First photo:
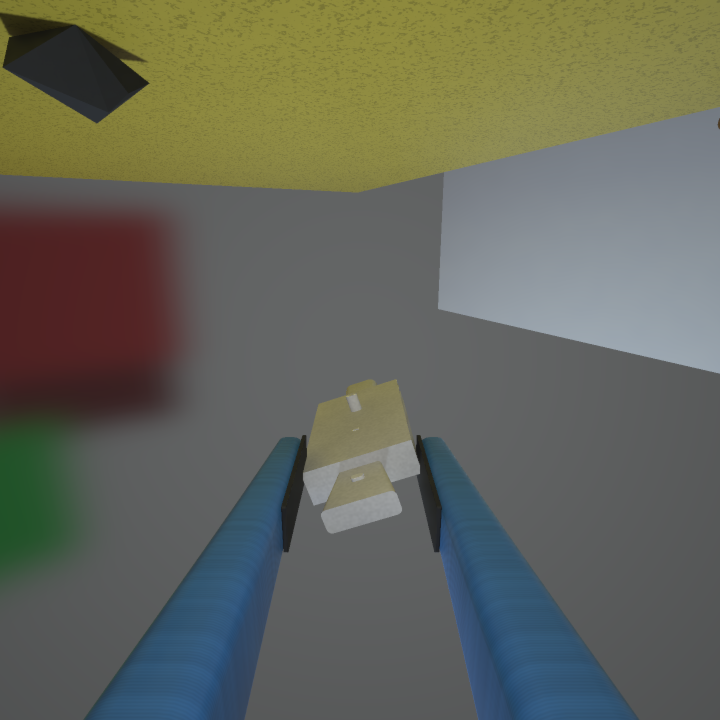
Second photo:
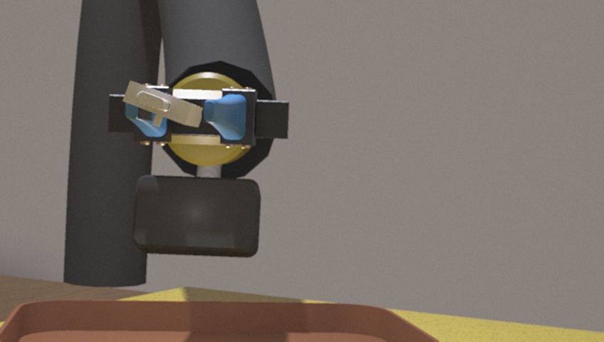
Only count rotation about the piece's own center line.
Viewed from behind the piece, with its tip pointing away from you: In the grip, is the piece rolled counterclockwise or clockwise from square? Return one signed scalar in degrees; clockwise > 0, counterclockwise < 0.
-19
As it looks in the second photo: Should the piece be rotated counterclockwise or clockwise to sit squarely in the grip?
counterclockwise
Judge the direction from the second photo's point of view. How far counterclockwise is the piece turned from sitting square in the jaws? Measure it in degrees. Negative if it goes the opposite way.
-19
